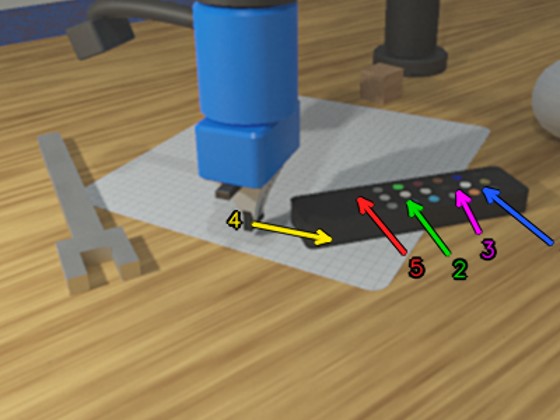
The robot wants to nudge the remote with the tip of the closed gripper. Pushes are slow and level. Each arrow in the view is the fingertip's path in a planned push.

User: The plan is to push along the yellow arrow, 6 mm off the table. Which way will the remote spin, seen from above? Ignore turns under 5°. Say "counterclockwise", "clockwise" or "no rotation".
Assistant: counterclockwise
